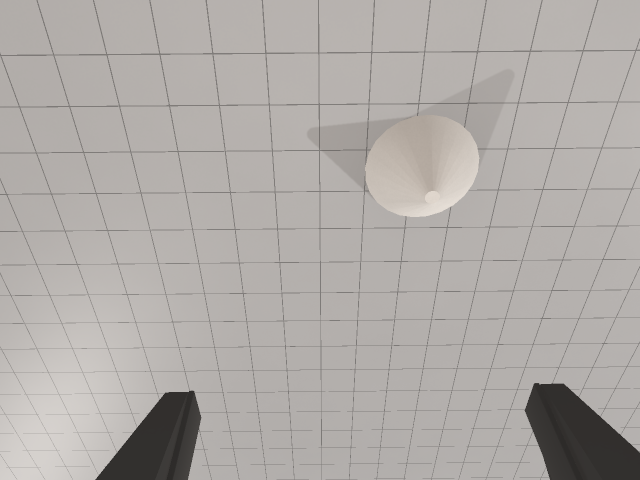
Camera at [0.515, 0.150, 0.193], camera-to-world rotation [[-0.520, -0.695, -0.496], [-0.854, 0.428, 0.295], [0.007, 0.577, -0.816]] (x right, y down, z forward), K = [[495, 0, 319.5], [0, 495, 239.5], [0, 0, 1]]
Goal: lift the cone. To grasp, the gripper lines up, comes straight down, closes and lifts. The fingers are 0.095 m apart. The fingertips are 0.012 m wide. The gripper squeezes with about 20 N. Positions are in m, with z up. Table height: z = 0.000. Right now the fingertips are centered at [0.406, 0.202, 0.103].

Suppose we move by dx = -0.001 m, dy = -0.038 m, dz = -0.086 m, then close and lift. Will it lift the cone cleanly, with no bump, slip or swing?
No.
